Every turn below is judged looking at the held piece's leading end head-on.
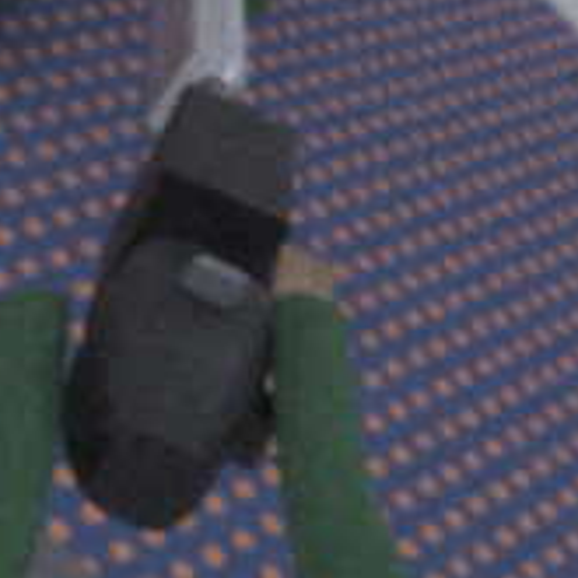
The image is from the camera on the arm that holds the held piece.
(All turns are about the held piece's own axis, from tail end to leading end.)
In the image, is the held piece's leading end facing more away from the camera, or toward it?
Away
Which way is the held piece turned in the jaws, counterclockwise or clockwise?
Counterclockwise
